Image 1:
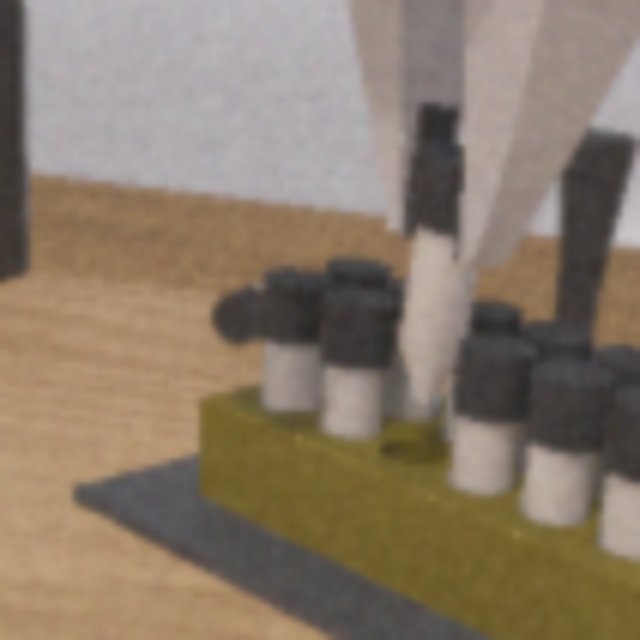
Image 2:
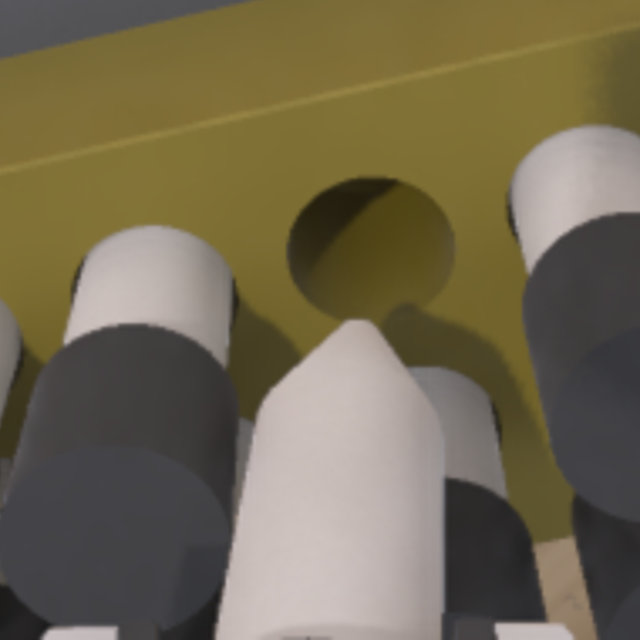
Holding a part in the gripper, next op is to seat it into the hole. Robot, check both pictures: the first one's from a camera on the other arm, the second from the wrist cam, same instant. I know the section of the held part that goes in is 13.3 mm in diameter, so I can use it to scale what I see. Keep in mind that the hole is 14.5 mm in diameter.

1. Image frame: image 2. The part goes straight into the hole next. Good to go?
Not yet. Swing the part's back end 5° to the right, pivoting on its tip. Move the part 1 mm to the right. Then slide it straight in.
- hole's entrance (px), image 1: [414, 452]
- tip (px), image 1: [423, 400]
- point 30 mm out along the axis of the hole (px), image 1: [427, 314]
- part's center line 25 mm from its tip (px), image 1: [441, 285]
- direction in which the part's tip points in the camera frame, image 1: [-0.15, 0.83, 0.54]
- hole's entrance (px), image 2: [371, 252]
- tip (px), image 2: [358, 337]
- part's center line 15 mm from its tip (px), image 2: [345, 471]
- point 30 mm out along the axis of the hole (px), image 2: [389, 500]
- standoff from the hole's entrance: 12 mm
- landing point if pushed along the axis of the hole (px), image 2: [354, 251]
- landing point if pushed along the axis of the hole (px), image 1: [418, 454]
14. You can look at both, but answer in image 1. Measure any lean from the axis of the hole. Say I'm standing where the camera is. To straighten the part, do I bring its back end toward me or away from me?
Away
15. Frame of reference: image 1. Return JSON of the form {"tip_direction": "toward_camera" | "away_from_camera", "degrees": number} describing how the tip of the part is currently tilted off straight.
{"tip_direction": "away_from_camera", "degrees": 4}
